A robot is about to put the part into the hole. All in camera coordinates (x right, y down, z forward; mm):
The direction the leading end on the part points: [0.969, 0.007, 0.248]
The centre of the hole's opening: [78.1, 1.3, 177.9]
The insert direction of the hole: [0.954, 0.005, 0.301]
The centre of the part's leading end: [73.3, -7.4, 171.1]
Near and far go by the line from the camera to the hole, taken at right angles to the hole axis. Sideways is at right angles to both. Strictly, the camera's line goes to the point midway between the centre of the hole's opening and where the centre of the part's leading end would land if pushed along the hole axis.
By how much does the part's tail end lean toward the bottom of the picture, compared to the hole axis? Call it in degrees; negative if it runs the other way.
0

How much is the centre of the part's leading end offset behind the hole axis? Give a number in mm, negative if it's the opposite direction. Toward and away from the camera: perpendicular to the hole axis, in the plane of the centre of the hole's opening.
-4.8

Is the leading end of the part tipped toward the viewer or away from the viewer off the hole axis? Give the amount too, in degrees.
3° toward

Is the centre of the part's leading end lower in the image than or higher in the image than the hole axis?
Higher
